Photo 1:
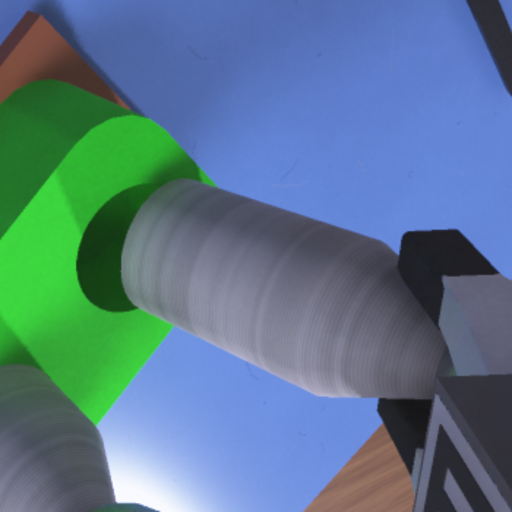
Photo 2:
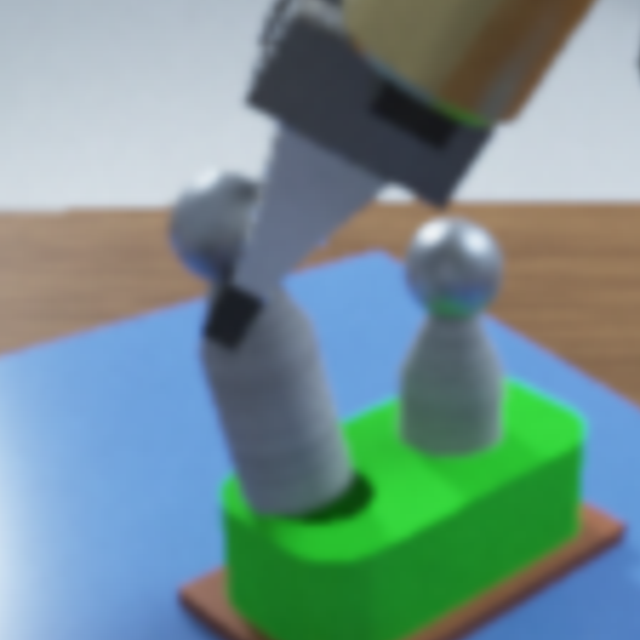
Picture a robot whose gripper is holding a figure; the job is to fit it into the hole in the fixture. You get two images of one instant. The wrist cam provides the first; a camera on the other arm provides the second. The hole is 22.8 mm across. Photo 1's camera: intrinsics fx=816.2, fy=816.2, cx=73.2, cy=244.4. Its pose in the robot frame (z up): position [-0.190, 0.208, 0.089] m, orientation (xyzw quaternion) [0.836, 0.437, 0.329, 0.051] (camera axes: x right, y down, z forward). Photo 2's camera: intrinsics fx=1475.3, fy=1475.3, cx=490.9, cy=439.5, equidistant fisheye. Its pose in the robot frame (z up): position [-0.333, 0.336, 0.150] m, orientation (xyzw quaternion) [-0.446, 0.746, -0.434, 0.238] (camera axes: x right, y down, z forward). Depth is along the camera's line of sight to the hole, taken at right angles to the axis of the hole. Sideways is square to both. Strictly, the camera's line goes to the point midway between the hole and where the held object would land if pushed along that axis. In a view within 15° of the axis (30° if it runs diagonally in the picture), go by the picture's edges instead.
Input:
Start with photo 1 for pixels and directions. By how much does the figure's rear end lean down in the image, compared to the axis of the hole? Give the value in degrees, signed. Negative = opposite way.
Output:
-8
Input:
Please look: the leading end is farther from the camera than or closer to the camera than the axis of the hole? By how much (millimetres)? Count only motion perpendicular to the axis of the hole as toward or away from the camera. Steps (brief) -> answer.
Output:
Photo 1: leading end at (168, 245), hole at (136, 249)
Photo 2: leading end at (297, 483), hole at (319, 493)
Let g be the gap along the axis, d the offset away from photo 1's camera, and s the offset downward in photo 1
s ≈ -3.4 mm
In photo 1 it looks 3.9 mm out along the axis: 0.68 g + 0.74 d + 0.01 s = 3.9
In photo 2 it looks -4.4 mm across the axis (right is positive): -0.72 d + 0.7 s = -4.4
Solving: g = 2.7 mm, d = 2.8 mm
Answer: farther, 2.8 mm
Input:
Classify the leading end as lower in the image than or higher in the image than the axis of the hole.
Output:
higher
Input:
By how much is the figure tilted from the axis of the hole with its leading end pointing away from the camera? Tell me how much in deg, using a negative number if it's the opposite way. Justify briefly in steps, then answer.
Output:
If it were straight, the figure would be seen about 44° from end-on
It's seen about 53° from end-on
Its rear end leans 53 - 44 = 9° farther from the camera, so its leading end points closer to the camera
Answer: -9
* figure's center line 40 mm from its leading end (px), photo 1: (398, 338)
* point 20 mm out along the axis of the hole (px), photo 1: (214, 301)
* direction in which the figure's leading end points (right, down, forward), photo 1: [-0.67, -0.30, 0.68]
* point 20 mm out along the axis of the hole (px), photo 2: (316, 405)
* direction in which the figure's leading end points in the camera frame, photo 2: [0.17, 0.83, 0.53]
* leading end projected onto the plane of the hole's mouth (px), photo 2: (297, 495)
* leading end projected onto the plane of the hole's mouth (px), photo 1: (158, 238)
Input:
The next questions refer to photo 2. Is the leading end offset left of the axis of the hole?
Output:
yes
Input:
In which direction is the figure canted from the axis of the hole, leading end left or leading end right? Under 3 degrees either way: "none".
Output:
right
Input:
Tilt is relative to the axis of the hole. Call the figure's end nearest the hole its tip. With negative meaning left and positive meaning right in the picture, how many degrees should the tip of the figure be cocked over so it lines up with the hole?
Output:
-12°
